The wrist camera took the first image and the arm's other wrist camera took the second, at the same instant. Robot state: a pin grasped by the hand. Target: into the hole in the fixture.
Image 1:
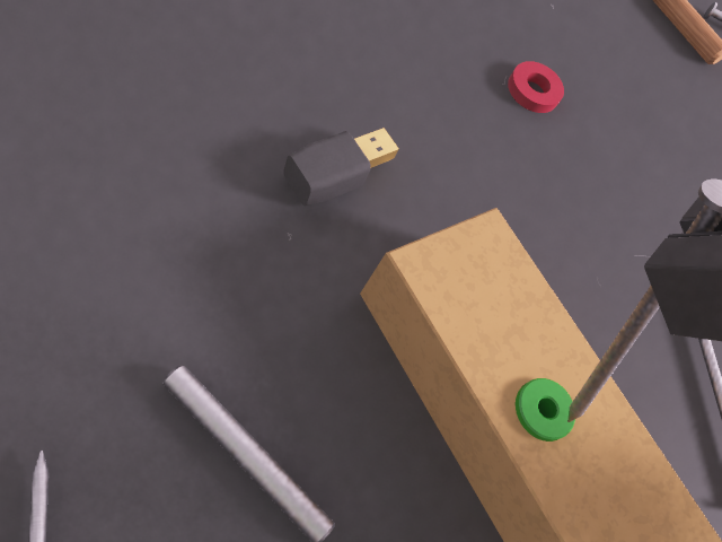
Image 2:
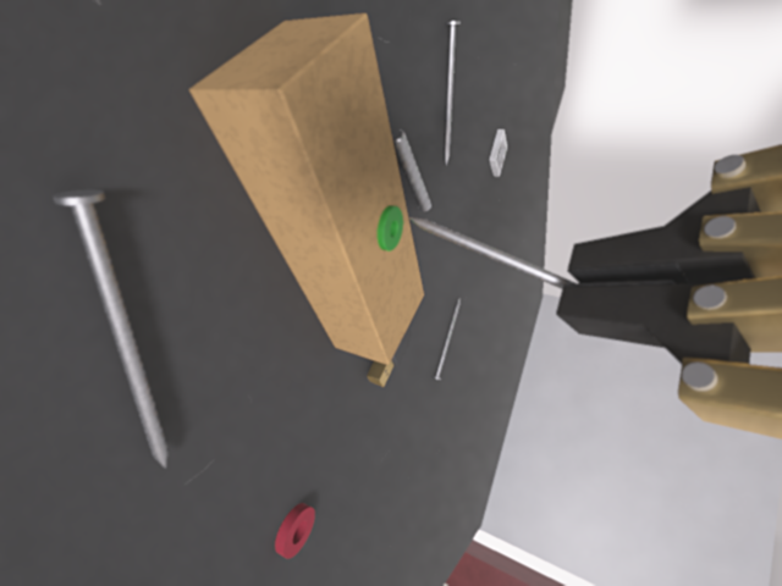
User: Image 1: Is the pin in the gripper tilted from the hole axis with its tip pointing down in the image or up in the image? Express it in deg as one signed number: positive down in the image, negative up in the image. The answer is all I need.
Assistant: 18
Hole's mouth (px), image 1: (548, 407)
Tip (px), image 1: (568, 421)
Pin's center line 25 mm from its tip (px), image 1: (616, 351)
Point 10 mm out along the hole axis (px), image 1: (572, 395)
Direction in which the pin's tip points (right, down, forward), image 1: [-0.13, 0.68, 0.73]
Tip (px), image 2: (409, 218)
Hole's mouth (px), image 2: (394, 229)
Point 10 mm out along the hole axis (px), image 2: (424, 234)
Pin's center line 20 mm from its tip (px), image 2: (473, 245)
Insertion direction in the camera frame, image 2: [-0.88, -0.22, 0.42]
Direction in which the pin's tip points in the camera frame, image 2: [-0.89, -0.42, 0.19]
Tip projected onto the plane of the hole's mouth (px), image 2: (393, 215)
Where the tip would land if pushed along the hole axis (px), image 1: (555, 427)
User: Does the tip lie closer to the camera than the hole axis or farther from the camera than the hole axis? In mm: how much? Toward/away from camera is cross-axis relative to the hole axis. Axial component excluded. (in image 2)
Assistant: 2.1 mm closer
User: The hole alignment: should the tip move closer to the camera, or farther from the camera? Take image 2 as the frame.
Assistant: Farther
